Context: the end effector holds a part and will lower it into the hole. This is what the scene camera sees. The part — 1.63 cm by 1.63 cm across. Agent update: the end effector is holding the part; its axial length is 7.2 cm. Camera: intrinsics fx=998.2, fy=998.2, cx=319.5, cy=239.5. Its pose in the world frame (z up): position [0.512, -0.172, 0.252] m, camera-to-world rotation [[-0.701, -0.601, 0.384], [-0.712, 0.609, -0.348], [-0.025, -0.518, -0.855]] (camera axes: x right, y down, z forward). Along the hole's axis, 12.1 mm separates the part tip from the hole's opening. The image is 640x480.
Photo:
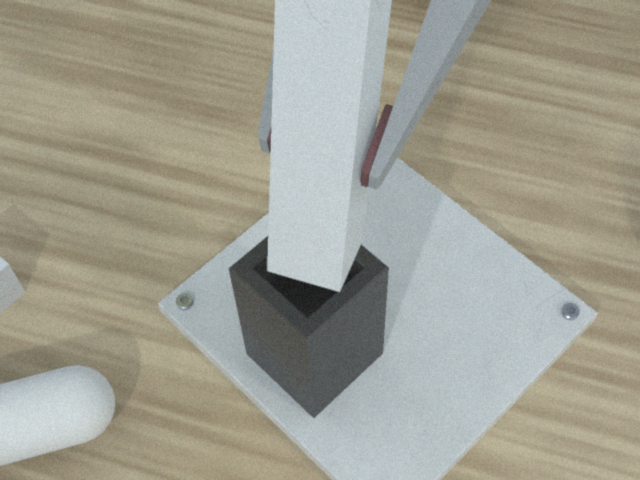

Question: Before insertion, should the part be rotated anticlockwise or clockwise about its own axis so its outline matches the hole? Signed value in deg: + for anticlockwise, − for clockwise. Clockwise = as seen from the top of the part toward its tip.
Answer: -26.6

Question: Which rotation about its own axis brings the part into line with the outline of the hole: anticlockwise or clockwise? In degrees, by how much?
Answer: clockwise, 26.6°

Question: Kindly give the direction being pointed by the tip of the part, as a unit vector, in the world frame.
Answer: [-0.11, 0.23, -0.97]

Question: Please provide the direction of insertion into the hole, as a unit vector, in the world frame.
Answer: [0.00, 0.00, -1.00]

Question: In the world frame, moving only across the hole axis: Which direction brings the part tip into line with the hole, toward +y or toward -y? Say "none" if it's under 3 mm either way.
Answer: none

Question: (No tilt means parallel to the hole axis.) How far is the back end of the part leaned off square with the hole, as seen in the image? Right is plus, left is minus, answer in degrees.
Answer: 5.5°

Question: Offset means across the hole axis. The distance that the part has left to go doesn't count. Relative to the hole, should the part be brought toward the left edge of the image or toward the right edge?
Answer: It should be brought toward the left edge.

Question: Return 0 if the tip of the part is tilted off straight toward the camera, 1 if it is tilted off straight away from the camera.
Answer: 0

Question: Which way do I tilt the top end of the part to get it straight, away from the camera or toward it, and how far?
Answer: Toward the camera, 13.7 degrees

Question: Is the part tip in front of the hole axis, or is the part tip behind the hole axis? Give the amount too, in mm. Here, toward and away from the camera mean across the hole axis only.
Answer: in front, 4.2 mm

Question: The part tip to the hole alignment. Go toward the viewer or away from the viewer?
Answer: away

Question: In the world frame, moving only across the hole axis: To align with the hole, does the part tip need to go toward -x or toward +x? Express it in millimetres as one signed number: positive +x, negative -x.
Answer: 4.4

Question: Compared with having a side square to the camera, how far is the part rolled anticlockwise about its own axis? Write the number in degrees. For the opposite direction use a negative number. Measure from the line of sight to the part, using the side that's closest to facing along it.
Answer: -15.7

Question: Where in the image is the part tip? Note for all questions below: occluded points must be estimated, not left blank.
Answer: (315,255)

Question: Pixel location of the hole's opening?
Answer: (308,267)

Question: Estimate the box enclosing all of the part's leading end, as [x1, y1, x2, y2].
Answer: [267, 221, 362, 291]

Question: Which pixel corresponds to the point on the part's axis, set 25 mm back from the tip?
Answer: (322,168)

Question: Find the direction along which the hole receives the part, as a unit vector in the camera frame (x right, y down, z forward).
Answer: [0.03, 0.52, 0.86]

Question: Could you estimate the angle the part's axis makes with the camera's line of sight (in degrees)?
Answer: 44.3°

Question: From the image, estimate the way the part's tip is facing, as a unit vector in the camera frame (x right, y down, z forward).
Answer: [-0.06, 0.71, 0.70]

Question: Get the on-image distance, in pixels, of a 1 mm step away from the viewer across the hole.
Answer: 3.8

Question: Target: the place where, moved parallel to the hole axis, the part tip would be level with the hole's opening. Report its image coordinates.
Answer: (317,282)

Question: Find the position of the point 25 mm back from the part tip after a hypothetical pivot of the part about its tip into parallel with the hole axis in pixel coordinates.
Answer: (312,191)
